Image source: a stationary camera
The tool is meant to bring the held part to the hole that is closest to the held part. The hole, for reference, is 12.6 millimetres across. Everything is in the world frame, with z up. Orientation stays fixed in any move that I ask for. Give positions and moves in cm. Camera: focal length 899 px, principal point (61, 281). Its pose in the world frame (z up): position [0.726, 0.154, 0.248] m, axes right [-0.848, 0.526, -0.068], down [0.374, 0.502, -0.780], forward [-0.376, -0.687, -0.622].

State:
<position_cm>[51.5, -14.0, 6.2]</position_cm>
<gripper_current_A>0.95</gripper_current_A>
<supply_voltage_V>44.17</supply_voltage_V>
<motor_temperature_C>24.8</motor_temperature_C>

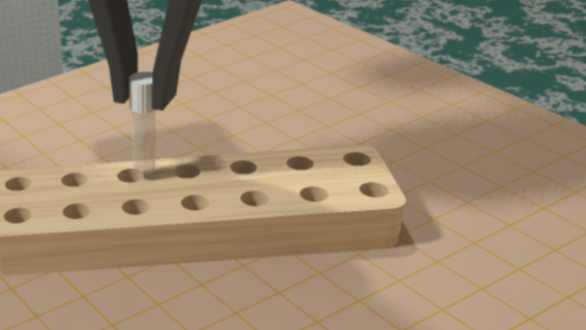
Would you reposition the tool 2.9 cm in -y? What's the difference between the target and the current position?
[0.0, -2.9, 0.0]

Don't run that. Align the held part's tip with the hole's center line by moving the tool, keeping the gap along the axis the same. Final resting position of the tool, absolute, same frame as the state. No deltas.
[52.0, -14.4, 6.2]
